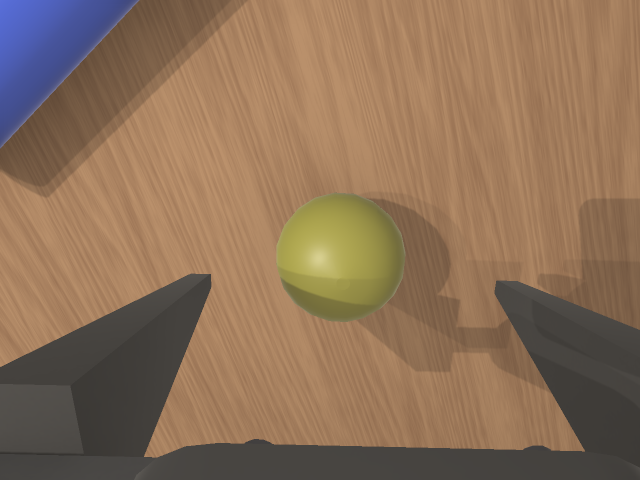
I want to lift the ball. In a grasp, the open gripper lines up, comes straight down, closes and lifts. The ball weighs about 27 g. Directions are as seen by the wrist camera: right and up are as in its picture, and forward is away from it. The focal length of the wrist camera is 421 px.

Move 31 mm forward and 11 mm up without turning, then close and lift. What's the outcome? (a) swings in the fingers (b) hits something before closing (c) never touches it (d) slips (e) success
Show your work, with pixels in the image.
Open fingertips: (232, 242) and (459, 247)
Their height above the table: 11 mm
Way in: clear.
The fingers overlap it by 33 mm from their tips.
Width at the pads: 43 mm
Once gripped, the pads press on it head-on.
Weight: about 27 g
Center of mass: (340, 257), 1 mm horizontally from the middle of where it's gripped
The pads can hold that.
Answer: e

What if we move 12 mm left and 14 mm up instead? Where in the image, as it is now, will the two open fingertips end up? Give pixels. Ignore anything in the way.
(172, 234) and (456, 240)

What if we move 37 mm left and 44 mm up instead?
(86, 131) and (370, 137)

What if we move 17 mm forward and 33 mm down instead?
(224, 372) and (473, 377)
